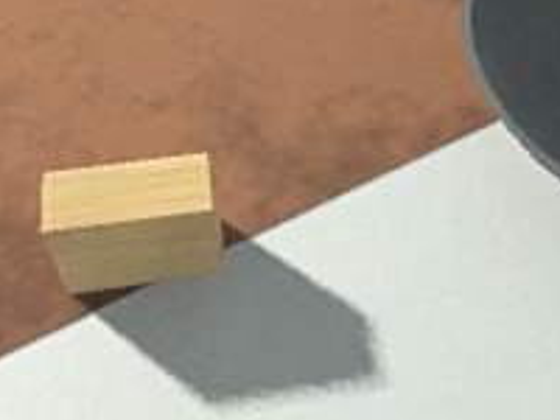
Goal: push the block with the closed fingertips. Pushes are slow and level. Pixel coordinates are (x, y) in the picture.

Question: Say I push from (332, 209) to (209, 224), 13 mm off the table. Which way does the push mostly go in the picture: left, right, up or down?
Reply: left

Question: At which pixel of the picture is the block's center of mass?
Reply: (137, 224)

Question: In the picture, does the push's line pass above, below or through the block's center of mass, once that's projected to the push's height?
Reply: Through it

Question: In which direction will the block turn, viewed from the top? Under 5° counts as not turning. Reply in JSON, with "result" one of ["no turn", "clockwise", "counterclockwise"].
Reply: {"result": "no turn"}
